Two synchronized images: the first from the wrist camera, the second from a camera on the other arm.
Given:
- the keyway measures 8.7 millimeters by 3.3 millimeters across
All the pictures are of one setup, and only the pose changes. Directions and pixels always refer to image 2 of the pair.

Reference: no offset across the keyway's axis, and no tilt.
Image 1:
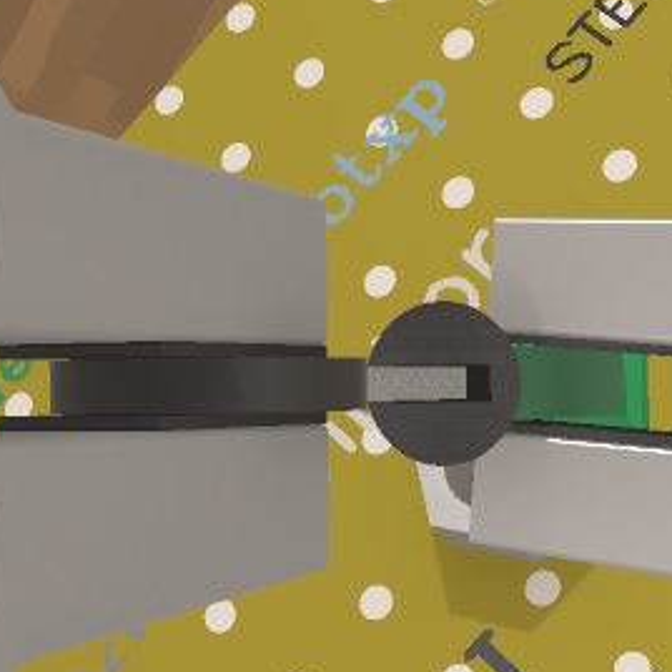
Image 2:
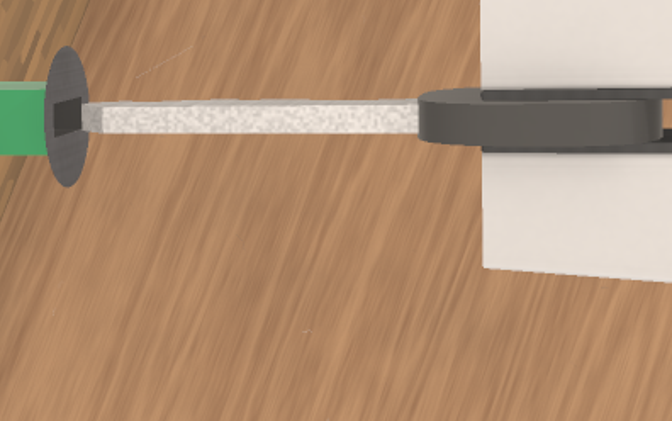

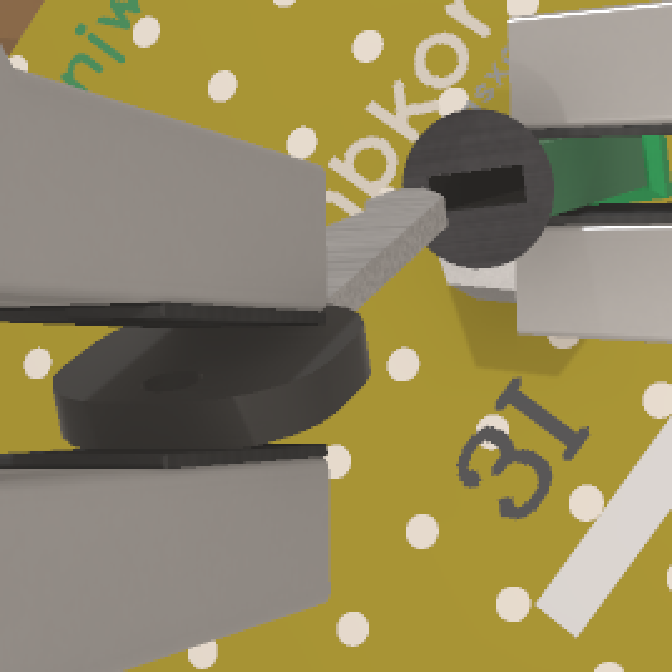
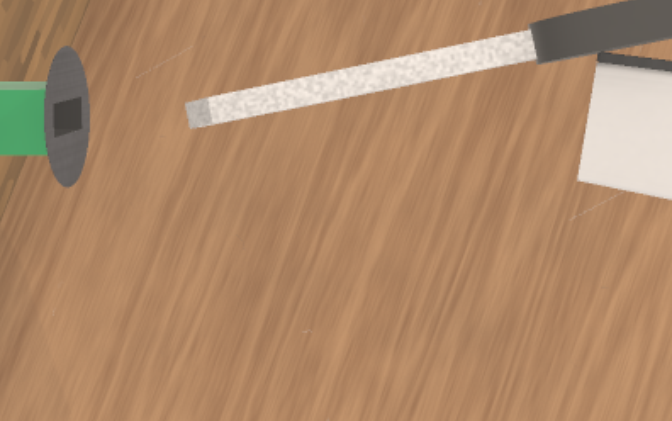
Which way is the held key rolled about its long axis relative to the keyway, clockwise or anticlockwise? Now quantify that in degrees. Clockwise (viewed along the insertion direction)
clockwise, 3.7°
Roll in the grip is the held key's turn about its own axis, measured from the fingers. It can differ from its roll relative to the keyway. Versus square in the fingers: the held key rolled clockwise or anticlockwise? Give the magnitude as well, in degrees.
anticlockwise, 0.3°
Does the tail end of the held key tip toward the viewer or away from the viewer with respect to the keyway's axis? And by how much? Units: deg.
toward, 1.1°
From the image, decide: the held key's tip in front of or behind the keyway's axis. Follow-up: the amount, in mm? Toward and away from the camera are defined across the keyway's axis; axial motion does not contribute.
behind, 1 mm
